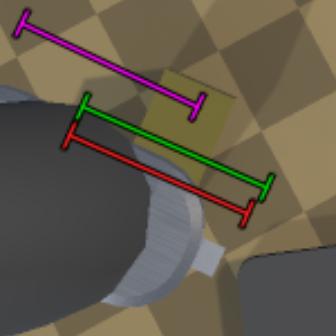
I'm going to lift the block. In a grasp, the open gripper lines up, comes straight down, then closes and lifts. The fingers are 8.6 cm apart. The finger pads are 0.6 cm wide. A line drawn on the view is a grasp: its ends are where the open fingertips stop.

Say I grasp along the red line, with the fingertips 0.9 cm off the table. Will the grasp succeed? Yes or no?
Yes
